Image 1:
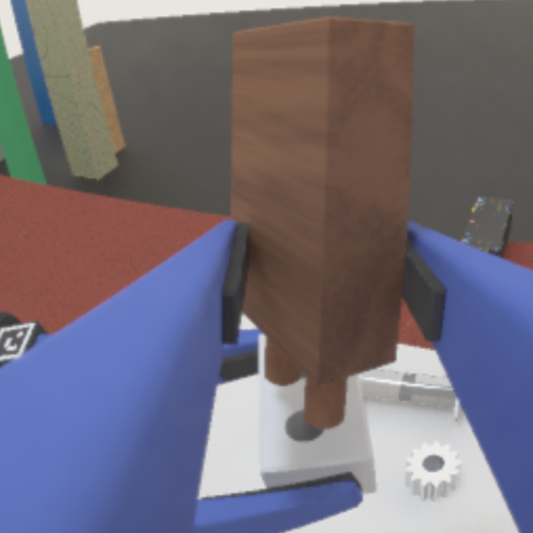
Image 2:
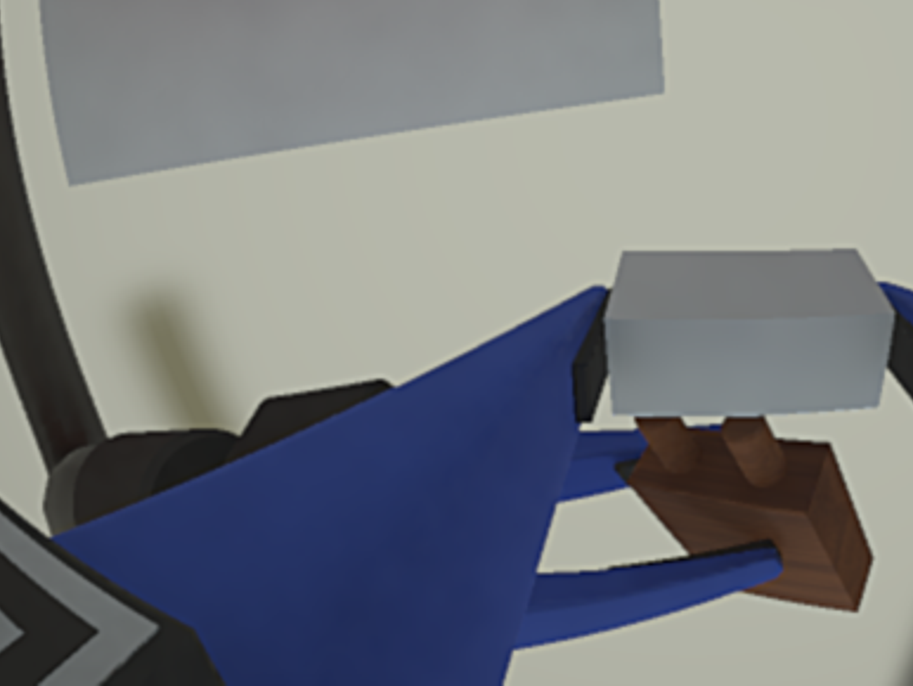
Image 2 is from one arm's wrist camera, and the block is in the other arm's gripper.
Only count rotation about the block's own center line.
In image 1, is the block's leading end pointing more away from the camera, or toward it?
Away

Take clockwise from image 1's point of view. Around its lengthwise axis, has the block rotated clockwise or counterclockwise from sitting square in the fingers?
Counterclockwise

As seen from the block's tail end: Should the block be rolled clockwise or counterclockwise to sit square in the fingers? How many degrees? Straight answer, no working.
Clockwise, 26°
